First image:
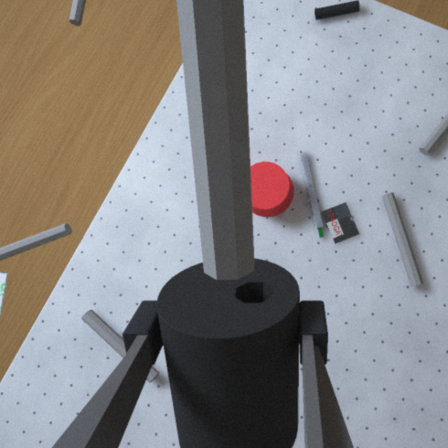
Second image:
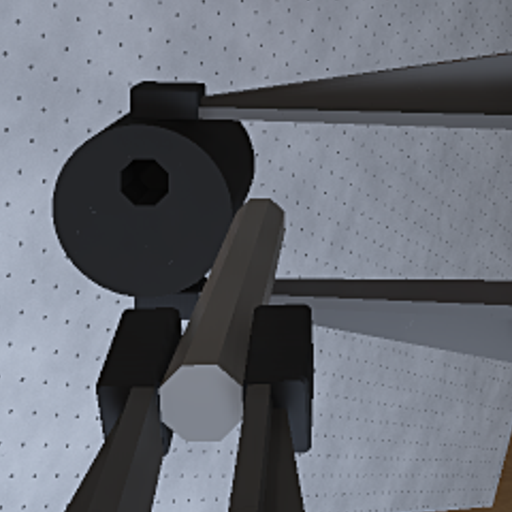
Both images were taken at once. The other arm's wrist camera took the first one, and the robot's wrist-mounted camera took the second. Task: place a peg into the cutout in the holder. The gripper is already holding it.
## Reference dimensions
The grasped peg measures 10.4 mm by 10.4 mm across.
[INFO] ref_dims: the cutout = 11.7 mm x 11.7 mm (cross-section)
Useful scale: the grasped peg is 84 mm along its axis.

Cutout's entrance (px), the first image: (254, 292)
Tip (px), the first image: (229, 266)
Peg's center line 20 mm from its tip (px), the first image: (223, 177)
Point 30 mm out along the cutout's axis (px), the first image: (250, 202)
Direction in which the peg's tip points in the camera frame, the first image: [0.00, 0.92, 0.40]
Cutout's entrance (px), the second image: (144, 182)
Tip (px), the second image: (261, 221)
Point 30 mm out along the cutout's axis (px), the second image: (114, 214)
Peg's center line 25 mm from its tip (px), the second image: (249, 257)
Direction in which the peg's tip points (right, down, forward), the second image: [-0.02, -0.19, 0.98]
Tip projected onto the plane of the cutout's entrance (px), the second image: (270, 191)
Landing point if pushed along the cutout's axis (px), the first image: (236, 364)
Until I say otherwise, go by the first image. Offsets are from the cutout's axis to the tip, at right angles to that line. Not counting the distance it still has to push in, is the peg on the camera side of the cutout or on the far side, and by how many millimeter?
On the camera side, 30.3 mm.
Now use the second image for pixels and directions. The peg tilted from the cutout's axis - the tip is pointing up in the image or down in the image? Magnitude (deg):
0°
